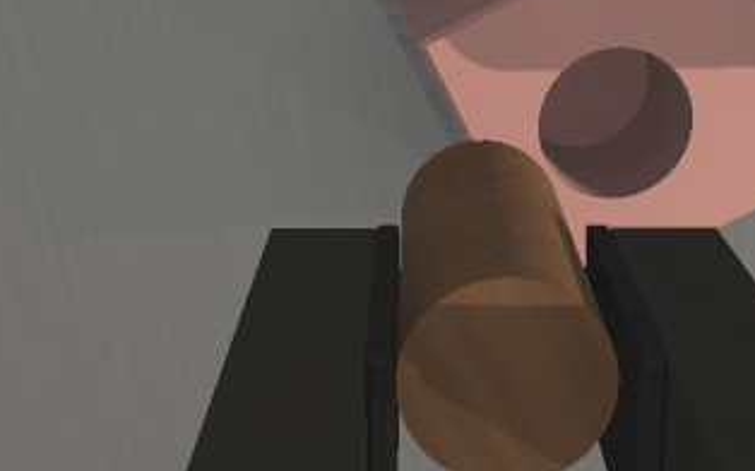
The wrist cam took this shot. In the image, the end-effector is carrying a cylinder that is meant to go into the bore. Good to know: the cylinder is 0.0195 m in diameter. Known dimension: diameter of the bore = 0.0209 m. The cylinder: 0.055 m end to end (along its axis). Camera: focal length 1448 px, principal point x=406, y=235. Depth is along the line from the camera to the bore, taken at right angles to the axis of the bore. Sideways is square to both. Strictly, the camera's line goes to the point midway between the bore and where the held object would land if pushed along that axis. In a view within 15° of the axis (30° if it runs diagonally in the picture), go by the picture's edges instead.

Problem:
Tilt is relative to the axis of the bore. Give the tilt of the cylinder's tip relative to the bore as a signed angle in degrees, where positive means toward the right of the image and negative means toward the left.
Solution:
+2°
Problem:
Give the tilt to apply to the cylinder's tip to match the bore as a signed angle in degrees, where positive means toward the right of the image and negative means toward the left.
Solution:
-2°
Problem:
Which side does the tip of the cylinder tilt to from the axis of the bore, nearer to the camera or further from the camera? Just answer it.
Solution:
Further
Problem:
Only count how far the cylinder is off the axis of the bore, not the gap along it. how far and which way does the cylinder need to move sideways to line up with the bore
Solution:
20.8 mm right
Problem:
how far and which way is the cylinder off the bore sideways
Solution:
20.8 mm left
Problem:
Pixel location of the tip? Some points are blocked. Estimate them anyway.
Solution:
x=480, y=216
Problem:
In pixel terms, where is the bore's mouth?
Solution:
x=615, y=124
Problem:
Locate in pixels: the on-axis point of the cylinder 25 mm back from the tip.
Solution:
x=490, y=279
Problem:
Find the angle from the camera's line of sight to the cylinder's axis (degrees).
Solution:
16
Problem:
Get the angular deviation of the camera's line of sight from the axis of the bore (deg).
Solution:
19
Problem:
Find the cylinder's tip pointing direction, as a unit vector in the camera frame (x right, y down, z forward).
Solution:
[0.01, -0.28, 0.96]
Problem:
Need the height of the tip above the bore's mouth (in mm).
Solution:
16.4
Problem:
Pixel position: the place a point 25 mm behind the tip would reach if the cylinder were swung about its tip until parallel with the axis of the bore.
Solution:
x=508, y=291
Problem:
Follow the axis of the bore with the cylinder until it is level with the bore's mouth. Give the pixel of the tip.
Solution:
x=465, y=177
